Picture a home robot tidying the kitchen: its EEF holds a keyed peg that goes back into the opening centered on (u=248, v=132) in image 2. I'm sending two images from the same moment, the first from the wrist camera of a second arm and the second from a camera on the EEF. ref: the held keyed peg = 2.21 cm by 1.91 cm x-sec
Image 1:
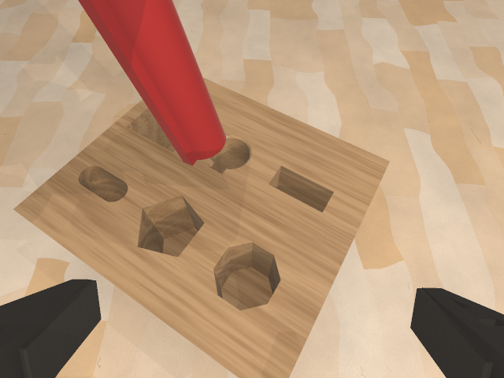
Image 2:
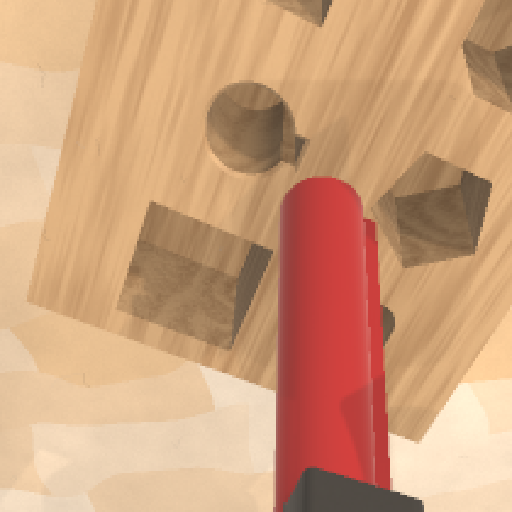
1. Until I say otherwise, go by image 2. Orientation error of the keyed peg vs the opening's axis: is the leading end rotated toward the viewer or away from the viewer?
Toward
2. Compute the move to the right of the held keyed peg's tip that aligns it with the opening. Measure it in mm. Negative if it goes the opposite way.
-18
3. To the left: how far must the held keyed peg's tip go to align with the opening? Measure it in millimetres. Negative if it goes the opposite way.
18
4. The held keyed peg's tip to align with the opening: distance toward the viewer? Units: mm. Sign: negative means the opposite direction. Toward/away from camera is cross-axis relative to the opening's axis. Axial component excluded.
5
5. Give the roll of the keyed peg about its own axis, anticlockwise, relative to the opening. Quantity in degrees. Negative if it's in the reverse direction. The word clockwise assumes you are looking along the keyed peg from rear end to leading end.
2
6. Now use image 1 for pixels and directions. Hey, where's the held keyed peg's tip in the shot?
(205, 143)
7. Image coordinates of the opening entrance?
(230, 151)
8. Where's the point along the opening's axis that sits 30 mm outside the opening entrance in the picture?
(227, 110)
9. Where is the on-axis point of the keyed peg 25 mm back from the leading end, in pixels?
(182, 98)
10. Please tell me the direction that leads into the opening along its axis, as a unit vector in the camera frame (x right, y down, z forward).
[-0.02, 0.51, 0.86]
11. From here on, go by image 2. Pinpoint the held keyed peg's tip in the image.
(321, 211)
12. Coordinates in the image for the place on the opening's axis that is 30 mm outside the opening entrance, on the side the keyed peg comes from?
(242, 189)
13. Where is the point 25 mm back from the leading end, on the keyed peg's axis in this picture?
(322, 288)
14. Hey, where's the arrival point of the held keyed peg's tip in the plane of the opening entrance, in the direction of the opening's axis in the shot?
(321, 159)
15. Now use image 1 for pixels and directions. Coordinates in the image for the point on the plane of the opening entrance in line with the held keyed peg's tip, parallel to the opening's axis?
(212, 177)
